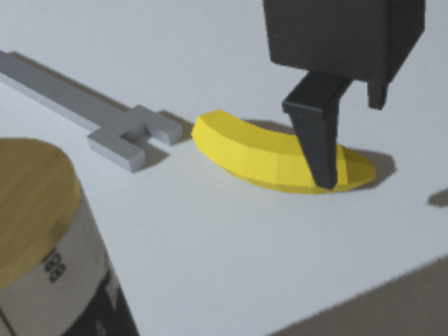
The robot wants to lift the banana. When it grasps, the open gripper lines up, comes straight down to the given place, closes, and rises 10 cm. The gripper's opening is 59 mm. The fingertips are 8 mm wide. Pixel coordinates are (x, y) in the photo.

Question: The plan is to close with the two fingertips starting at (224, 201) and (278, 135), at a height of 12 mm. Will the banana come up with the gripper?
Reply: Yes
